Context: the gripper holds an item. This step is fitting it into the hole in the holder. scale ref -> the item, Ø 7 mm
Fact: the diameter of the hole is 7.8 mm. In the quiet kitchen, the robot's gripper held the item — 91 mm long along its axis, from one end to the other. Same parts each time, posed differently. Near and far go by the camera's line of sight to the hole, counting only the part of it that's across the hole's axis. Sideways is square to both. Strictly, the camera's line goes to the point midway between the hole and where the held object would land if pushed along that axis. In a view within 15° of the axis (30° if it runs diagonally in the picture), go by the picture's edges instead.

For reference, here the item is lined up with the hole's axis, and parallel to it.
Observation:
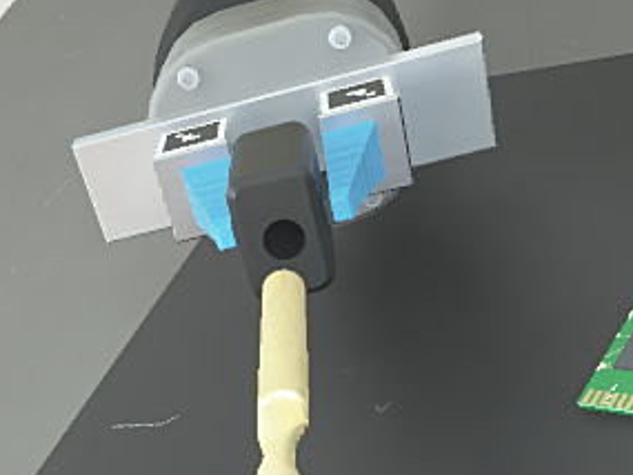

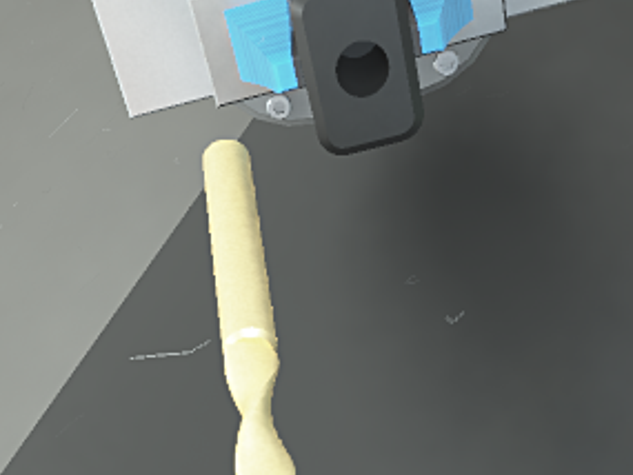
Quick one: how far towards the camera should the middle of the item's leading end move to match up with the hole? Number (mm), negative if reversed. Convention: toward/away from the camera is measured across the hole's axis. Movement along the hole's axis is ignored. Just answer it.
11
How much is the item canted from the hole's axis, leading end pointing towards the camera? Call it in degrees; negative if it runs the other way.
17
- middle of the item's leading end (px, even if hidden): (225, 157)

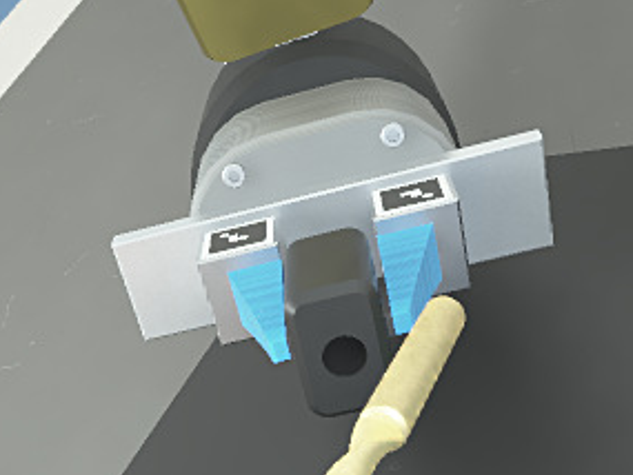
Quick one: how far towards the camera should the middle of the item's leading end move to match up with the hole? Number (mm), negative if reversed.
-5
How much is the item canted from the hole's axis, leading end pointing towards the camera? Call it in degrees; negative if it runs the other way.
-5
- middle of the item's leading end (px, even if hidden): (444, 315)

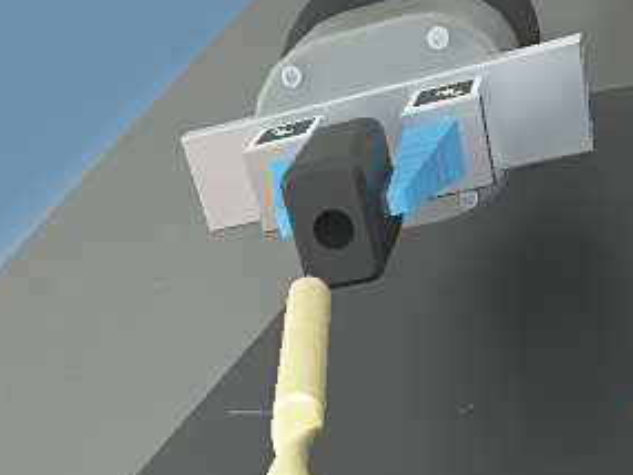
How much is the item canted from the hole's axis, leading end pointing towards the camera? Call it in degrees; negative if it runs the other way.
-5
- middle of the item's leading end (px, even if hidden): (309, 295)

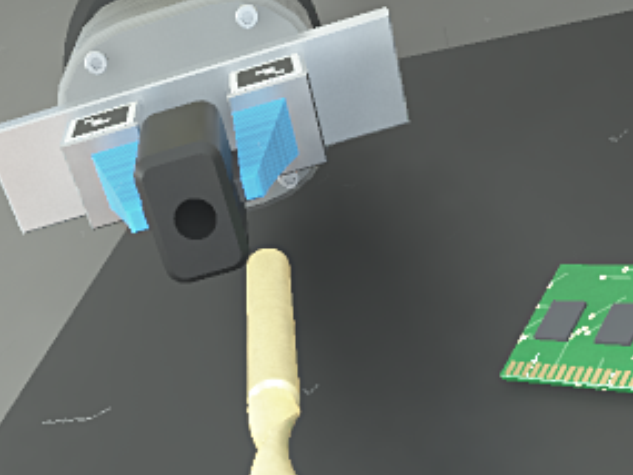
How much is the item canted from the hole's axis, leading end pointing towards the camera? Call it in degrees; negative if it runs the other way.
3
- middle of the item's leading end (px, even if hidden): (267, 266)

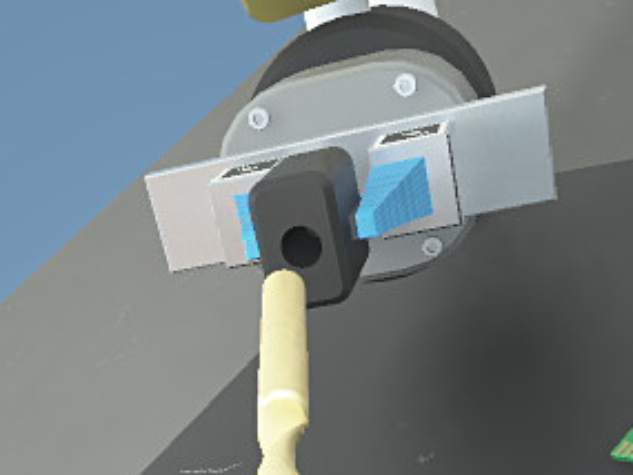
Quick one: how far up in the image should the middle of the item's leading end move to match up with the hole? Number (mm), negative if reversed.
1
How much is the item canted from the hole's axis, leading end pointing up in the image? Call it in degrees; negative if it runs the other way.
8
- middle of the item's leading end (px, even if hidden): (283, 288)

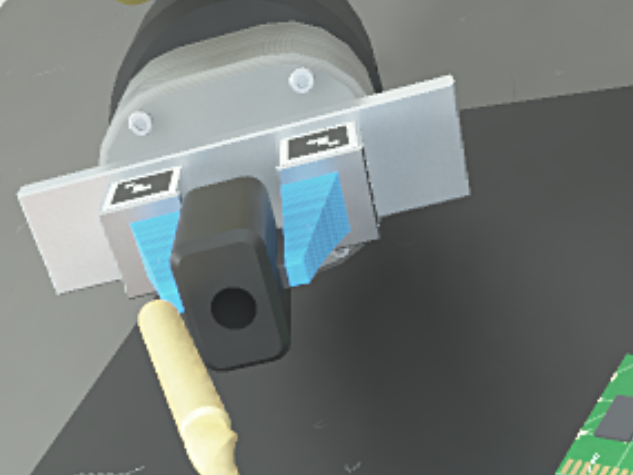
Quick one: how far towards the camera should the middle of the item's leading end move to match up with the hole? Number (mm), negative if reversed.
3
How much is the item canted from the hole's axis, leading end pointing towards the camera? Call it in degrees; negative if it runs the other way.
-6
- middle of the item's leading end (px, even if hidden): (158, 318)

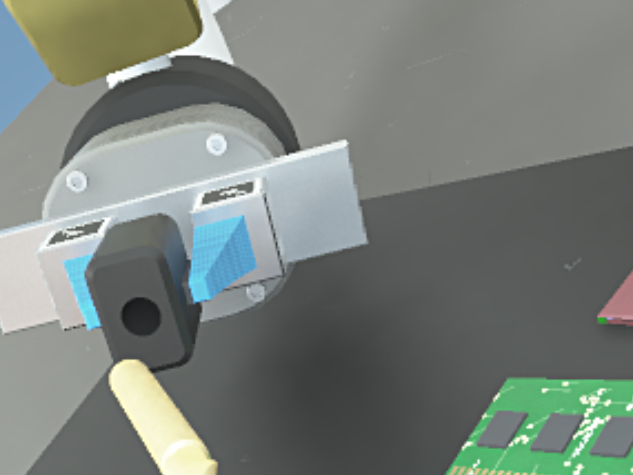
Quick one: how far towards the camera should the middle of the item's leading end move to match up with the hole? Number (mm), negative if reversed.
1
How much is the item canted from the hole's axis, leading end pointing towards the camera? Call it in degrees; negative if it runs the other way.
-11
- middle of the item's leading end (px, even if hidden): (129, 378)
